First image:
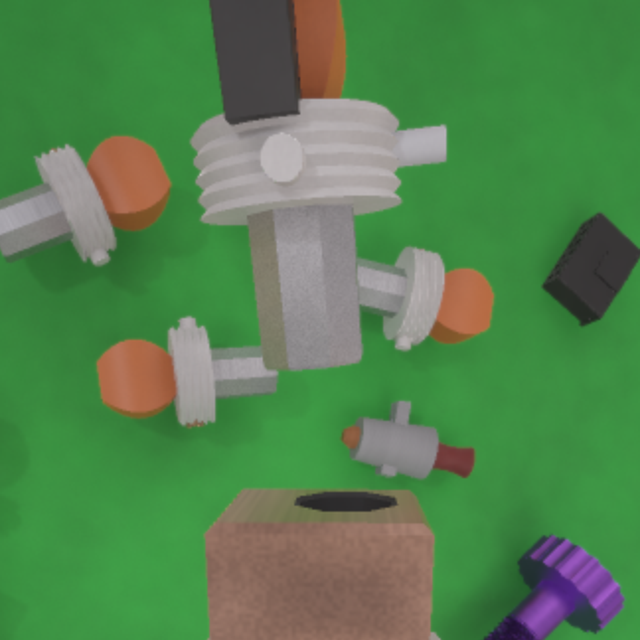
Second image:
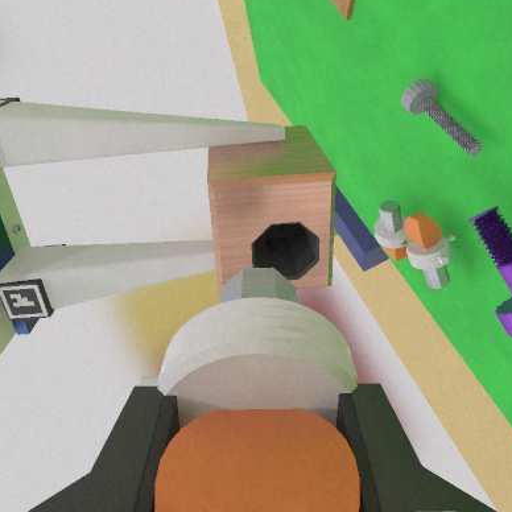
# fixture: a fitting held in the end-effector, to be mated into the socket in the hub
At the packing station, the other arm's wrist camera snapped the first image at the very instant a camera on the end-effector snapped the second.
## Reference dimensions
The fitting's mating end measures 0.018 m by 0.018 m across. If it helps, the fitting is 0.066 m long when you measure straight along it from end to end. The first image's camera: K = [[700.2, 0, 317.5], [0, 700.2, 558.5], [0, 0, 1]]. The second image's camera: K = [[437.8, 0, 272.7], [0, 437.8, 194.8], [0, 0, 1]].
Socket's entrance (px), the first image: (345, 501)
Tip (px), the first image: (314, 364)
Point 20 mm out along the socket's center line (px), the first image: (346, 405)
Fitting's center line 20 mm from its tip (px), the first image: (304, 248)
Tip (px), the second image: (258, 297)
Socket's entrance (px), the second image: (285, 252)
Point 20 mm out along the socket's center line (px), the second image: (296, 292)
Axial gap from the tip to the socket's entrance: 28.2 mm
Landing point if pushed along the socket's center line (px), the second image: (250, 239)
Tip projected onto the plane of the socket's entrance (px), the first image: (315, 511)
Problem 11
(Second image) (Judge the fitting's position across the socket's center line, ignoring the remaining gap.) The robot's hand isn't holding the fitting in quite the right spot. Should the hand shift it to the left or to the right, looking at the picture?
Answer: It should shift it to the right.
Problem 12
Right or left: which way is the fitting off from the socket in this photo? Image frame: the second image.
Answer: It's off to the left.
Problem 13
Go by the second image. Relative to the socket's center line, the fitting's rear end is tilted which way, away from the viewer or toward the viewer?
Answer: Toward
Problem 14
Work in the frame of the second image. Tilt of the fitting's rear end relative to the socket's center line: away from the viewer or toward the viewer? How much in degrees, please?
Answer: 5° toward
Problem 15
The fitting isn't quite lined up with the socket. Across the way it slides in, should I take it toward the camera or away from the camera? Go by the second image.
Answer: away
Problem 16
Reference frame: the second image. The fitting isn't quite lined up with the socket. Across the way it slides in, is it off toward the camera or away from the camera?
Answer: toward
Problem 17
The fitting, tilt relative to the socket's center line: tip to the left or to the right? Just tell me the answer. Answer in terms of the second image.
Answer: Right
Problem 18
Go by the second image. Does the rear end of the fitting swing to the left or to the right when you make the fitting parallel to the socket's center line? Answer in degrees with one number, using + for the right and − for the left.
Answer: 4
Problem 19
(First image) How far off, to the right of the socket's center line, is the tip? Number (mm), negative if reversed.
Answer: -6.3
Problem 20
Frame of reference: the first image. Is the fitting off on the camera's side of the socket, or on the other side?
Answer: the camera's side
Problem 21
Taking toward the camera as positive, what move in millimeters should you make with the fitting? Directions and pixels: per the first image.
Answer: -10.9 mm
